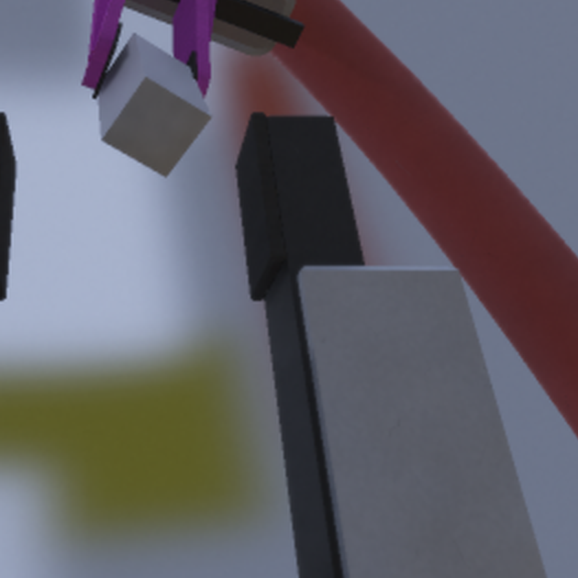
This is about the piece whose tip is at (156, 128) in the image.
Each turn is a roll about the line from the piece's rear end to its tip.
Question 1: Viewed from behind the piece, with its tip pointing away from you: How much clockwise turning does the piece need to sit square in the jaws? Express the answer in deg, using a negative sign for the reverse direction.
+12

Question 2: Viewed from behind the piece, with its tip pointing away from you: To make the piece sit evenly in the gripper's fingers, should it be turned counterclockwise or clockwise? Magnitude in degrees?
Clockwise, 12°

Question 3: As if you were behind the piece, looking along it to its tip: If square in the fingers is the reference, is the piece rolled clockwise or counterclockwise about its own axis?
Counterclockwise
